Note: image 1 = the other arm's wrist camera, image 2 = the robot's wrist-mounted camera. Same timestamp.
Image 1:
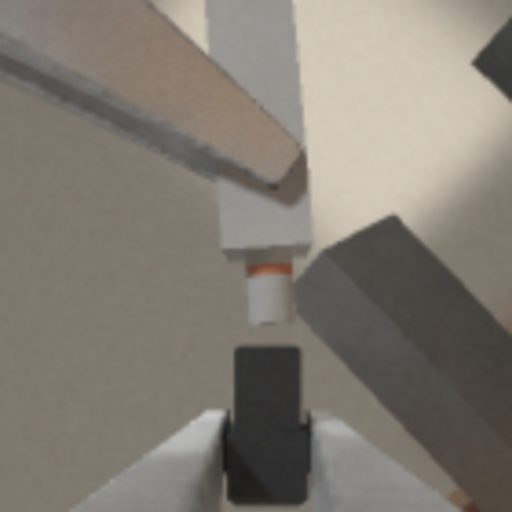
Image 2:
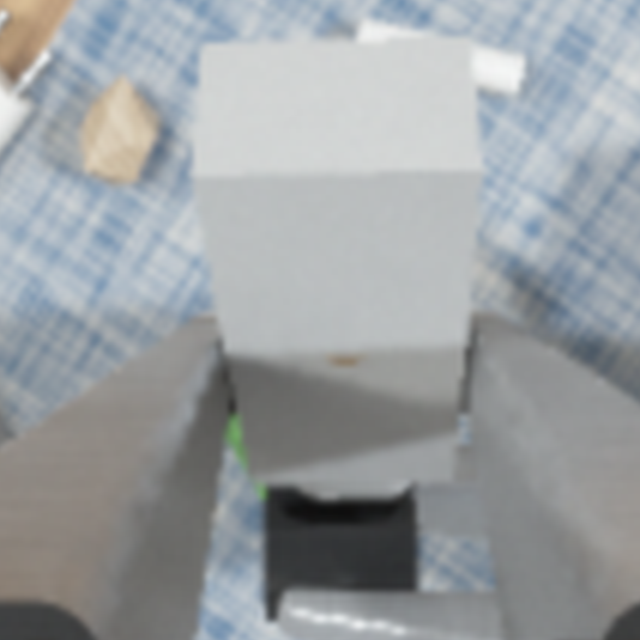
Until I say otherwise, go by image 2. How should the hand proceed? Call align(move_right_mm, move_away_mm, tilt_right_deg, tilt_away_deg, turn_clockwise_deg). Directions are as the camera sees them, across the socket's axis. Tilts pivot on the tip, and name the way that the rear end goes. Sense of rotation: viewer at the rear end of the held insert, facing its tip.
align(-2.0, -1.0, 1, 4, 0)
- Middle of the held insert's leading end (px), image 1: [273, 324]
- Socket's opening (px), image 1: [267, 346]
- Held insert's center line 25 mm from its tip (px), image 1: [264, 201]
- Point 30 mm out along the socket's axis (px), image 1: [268, 200]
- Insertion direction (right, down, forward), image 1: [0.00, 1.00, 0.10]
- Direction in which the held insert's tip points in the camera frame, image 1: [0.07, 0.99, 0.08]
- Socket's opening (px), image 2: [339, 492]
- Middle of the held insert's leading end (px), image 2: [353, 470]
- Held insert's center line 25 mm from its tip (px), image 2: [349, 388]
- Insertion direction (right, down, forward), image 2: [0.00, 0.60, 0.80]
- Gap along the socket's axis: 4.6 mm
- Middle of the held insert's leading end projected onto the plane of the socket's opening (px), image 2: [353, 486]
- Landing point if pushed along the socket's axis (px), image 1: [273, 346]
